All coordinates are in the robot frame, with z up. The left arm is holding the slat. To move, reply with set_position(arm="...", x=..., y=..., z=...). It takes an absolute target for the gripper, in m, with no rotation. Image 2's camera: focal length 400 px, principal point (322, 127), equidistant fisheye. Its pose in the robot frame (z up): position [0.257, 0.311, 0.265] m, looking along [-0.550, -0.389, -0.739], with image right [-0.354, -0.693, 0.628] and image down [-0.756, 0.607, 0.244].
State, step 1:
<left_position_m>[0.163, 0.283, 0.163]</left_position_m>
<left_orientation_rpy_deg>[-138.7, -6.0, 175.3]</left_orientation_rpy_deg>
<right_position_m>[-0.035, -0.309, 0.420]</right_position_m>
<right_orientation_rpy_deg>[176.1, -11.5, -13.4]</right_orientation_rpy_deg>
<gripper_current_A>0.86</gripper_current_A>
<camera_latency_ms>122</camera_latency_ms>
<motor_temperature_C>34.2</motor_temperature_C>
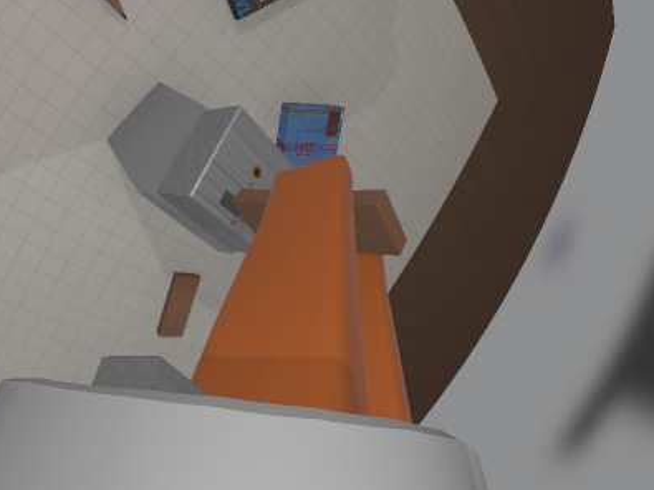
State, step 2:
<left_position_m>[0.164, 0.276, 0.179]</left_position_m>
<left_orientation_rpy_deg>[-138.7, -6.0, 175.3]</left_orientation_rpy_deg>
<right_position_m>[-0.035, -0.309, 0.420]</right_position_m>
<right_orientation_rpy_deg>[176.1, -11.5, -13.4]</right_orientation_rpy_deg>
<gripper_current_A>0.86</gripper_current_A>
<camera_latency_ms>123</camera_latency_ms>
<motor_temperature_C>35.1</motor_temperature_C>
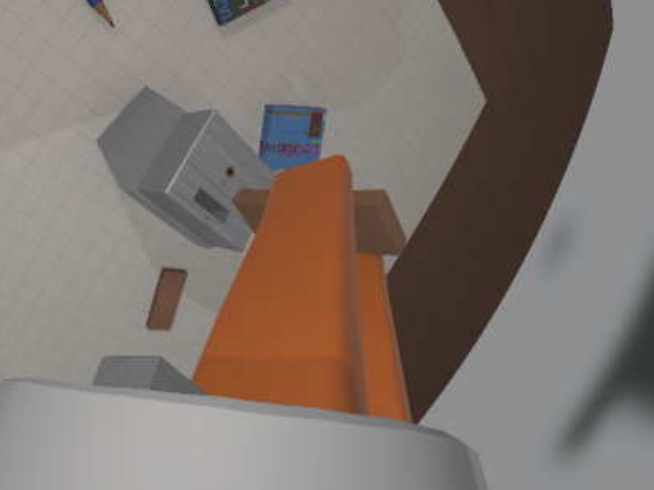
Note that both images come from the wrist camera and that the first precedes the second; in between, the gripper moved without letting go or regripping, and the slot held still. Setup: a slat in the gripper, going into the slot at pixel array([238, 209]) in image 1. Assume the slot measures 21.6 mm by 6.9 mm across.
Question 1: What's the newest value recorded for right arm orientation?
[176.1, -11.5, -13.4]
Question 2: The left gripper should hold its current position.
set_position(arm="left", x=0.164, y=0.276, z=0.179)
